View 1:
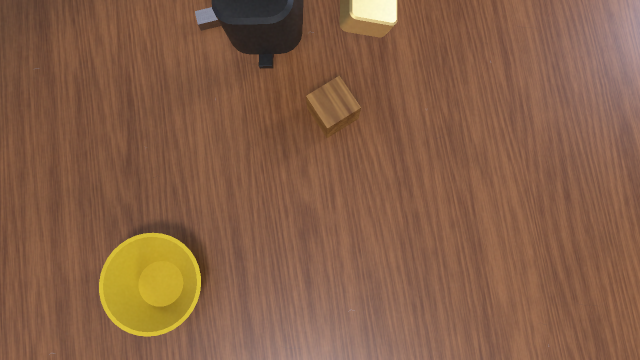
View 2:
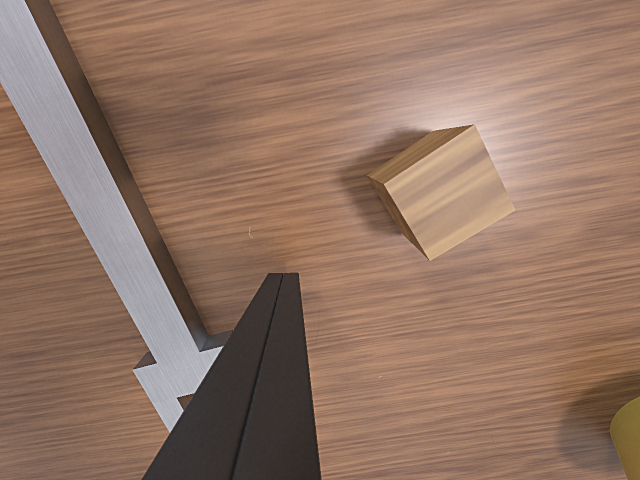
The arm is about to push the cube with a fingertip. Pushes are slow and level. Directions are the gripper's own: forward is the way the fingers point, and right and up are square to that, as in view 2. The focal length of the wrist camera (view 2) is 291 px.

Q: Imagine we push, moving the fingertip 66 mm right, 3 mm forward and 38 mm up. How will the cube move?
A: It slides, and turns counterclockwise by about 30° (seen from above).

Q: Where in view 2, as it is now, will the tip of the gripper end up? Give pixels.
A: (427, 200)

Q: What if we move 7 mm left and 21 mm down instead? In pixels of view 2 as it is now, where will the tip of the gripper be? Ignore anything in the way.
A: (273, 316)

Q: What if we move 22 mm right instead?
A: (329, 279)

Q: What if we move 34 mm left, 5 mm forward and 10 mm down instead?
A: (219, 292)
